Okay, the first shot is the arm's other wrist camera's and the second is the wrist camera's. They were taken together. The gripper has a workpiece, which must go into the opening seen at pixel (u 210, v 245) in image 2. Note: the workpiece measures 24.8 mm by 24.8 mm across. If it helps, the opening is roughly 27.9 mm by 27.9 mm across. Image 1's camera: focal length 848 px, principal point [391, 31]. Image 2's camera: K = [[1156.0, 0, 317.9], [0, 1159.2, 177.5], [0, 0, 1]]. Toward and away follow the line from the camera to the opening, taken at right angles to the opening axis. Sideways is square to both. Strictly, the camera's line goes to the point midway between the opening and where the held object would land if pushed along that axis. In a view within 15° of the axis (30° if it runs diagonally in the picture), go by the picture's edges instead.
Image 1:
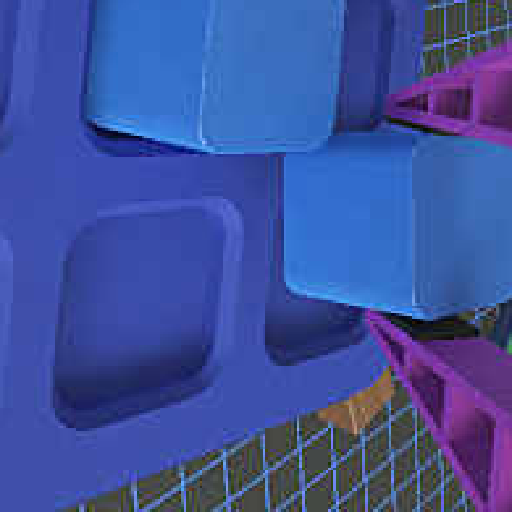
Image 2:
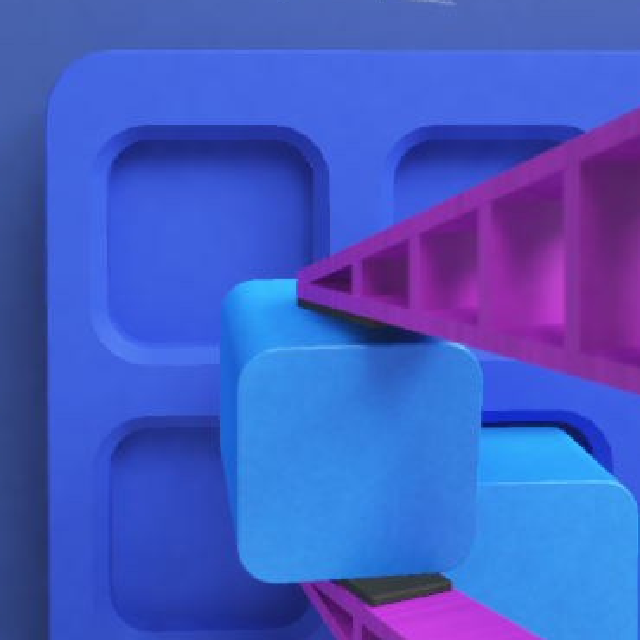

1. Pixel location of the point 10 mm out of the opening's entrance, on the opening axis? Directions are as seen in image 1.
[373, 282]

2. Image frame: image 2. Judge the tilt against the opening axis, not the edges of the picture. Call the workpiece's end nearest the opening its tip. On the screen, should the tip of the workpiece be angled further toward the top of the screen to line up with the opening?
No

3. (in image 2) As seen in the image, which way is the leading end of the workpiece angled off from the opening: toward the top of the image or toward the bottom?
top

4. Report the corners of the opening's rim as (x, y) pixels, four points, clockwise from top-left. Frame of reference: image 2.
[104, 140], [314, 139], [315, 348], [105, 350]

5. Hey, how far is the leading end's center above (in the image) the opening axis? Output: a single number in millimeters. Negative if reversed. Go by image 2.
-15

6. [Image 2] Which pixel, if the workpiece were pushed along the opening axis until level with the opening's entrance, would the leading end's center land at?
[314, 356]

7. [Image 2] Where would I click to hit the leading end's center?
[320, 376]

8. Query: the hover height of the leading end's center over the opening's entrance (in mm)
13

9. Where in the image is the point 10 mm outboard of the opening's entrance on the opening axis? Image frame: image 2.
[207, 251]

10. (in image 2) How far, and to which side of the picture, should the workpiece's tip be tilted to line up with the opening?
5.4° to the right

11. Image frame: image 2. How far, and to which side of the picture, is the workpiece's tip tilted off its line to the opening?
5.4° to the left

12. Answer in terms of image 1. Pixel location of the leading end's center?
[342, 208]

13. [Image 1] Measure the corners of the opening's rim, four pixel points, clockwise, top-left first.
[284, 200], [386, 189], [373, 329], [269, 361]

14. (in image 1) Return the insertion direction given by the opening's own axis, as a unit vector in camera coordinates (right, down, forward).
[-0.77, -0.06, 0.63]

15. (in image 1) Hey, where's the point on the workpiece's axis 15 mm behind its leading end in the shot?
[410, 214]

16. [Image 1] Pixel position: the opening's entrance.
[332, 269]

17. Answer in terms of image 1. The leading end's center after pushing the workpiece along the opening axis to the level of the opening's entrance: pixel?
[285, 193]

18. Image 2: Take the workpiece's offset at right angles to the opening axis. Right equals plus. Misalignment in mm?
14 mm

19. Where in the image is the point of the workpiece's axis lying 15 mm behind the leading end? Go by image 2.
[340, 421]

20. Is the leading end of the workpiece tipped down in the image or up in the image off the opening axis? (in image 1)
Down

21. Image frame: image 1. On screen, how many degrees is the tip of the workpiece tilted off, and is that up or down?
5.9°, down
